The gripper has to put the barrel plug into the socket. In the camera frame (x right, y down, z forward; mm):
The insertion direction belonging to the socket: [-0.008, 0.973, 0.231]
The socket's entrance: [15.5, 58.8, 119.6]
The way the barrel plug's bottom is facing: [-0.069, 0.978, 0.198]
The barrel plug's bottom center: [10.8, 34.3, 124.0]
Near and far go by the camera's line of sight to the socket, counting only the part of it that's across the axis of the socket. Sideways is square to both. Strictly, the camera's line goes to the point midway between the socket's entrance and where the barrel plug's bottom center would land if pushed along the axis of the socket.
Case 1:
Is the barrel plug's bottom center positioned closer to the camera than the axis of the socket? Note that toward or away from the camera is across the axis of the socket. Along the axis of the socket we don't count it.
no

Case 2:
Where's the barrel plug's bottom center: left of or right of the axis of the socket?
left

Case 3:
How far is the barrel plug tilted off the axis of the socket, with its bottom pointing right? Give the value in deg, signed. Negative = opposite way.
-3

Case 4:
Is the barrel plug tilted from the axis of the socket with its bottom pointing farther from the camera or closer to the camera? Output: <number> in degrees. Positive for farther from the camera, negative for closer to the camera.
-2
